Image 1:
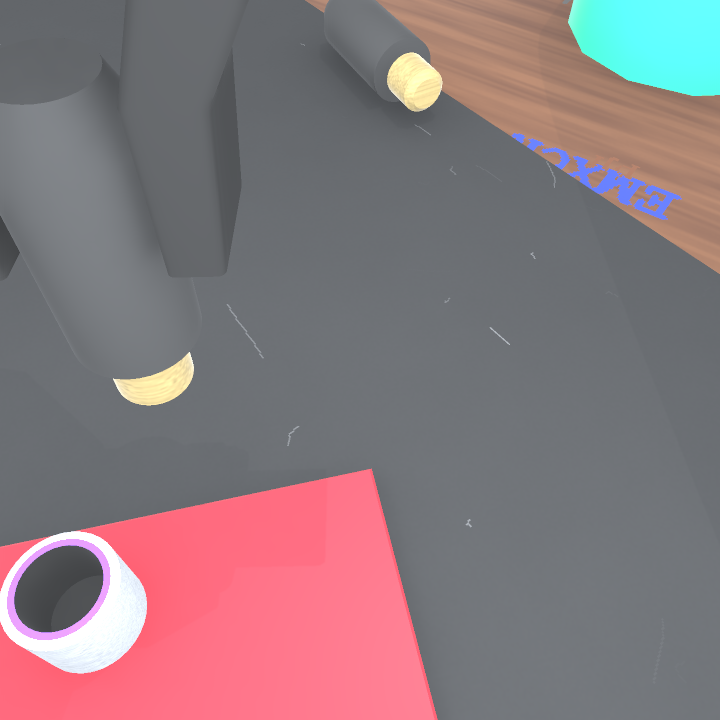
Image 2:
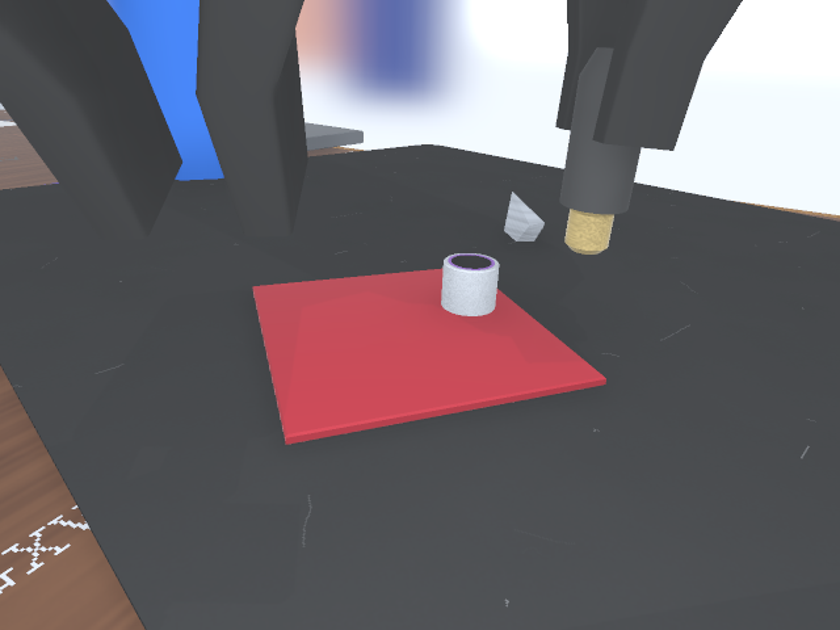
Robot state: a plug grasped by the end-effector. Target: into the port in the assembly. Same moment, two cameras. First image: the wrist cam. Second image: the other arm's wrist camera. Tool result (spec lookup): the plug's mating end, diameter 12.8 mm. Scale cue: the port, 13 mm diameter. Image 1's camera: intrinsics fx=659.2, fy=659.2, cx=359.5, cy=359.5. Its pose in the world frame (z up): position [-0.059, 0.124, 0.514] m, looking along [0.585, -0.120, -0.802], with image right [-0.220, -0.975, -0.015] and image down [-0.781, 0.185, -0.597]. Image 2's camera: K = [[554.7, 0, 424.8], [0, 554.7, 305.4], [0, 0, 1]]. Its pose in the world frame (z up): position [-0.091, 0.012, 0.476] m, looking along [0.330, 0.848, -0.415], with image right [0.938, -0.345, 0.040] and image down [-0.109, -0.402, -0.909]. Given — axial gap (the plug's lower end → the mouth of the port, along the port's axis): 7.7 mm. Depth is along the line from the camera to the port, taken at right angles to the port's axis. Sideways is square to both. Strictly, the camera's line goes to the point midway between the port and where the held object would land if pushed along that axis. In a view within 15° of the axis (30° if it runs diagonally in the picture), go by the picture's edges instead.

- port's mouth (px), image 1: [59, 587]
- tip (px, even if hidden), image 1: [157, 379]
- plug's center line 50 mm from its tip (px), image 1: [56, 115]
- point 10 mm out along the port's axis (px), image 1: [31, 564]
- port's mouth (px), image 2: [471, 261]
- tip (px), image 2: [585, 249]
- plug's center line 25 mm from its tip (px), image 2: [600, 166]
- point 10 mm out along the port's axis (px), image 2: [473, 231]
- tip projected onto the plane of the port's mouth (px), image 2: [581, 273]
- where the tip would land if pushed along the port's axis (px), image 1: [168, 404]

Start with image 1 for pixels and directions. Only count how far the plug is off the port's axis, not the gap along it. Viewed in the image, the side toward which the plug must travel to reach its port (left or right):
Left

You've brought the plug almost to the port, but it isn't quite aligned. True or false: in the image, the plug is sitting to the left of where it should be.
False

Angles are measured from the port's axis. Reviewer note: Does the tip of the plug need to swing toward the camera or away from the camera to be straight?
The tip needs to swing 2° toward the camera.

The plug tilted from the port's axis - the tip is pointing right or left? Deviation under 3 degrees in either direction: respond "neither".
neither

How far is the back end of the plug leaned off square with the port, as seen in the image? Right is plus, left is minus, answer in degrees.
2°

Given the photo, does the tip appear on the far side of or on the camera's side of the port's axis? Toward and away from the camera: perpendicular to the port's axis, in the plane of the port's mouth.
far side

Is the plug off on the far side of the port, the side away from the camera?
Yes

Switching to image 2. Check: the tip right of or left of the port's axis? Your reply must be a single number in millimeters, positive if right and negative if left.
34

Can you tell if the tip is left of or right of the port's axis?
right
